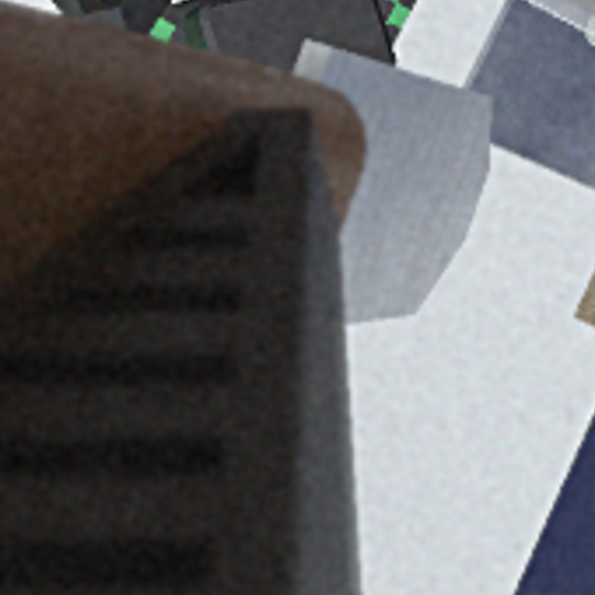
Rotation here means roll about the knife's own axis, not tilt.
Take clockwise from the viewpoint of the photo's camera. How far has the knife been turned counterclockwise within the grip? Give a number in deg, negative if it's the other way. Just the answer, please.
-16
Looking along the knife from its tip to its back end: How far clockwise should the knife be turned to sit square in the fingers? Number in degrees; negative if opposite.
+16
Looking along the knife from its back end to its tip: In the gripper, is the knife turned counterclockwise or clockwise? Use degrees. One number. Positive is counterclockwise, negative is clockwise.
-16
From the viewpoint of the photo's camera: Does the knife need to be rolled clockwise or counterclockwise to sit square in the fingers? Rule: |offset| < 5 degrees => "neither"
counterclockwise
